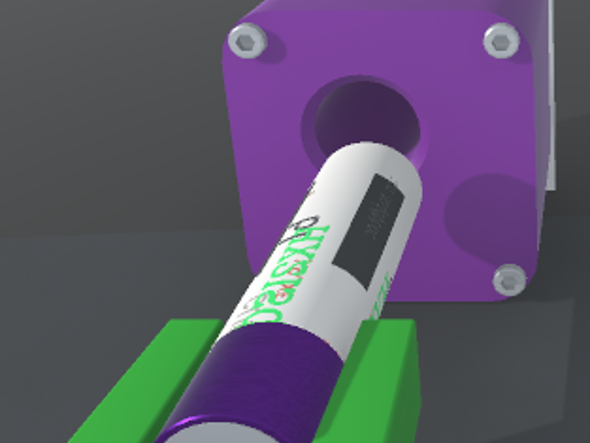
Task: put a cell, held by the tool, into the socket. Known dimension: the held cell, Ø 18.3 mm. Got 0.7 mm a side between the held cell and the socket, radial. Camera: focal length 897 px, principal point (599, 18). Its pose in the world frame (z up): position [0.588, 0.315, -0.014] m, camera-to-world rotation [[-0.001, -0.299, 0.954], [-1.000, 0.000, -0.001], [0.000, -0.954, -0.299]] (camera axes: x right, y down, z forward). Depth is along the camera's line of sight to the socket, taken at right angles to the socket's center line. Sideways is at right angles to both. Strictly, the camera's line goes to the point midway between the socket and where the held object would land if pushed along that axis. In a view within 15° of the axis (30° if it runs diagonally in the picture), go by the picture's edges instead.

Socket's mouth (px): (364, 134)
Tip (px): (371, 187)
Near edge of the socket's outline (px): (388, 91)
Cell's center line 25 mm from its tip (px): (331, 270)
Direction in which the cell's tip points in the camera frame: [0.00, -0.32, 0.95]
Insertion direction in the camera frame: [0.00, -0.30, 0.95]
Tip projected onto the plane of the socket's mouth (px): (383, 164)

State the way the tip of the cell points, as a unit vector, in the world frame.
[1.00, 0.00, 0.02]

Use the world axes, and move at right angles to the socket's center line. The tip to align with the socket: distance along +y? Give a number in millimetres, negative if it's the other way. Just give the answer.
3

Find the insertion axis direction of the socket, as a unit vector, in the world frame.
[1.00, 0.00, 0.00]

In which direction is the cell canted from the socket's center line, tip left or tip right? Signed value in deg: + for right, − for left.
-1

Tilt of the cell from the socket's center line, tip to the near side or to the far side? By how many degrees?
1° to the near side

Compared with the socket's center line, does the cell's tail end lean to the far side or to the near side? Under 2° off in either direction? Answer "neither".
neither

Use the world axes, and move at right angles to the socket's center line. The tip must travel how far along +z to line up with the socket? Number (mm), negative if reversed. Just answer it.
6

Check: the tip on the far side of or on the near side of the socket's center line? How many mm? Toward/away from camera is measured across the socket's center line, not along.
4 mm to the far side

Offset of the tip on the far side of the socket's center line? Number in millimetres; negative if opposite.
4
